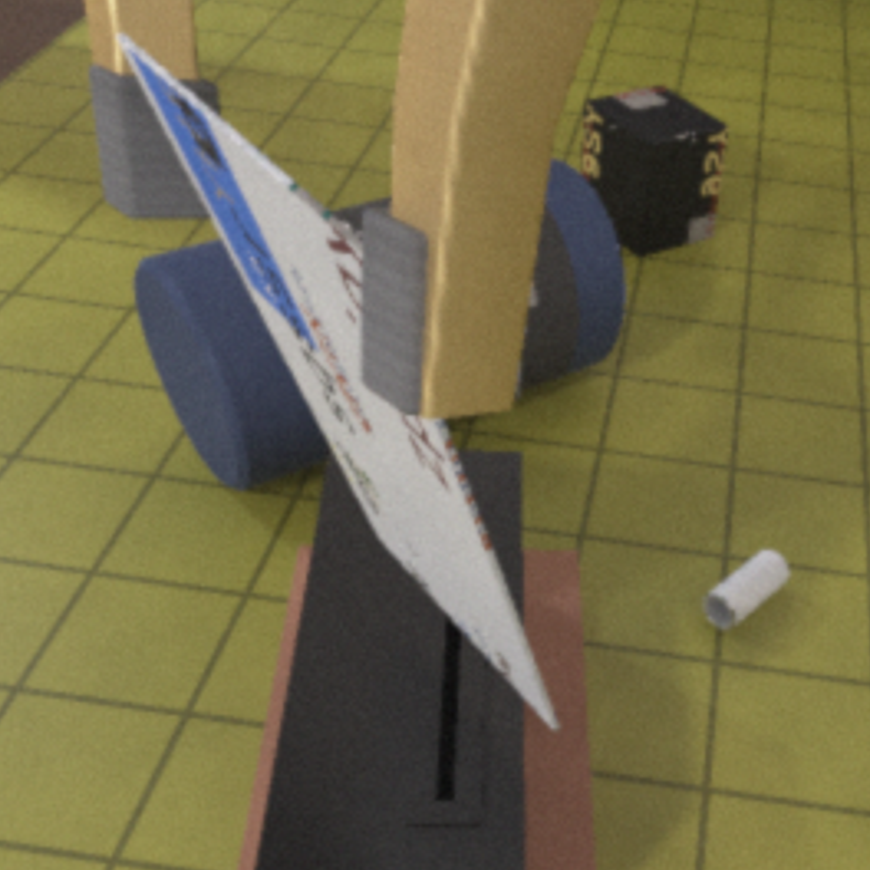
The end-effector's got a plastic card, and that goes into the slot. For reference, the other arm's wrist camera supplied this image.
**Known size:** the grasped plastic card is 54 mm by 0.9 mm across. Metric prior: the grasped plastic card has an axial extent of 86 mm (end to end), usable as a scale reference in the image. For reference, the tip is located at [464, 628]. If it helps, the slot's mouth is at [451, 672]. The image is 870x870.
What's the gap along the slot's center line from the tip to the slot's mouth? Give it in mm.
11 mm

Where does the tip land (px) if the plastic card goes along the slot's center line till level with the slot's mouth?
[466, 672]

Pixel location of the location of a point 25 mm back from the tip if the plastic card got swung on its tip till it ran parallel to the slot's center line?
[458, 511]

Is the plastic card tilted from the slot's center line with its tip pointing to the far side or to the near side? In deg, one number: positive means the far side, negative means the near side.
9.3

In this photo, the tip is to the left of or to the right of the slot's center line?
Right

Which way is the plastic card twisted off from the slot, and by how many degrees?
Counterclockwise, 34.9°

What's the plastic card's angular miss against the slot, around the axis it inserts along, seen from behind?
34.9 degrees counterclockwise

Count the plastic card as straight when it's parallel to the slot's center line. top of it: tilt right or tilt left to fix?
right

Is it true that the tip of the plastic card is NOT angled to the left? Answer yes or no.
yes
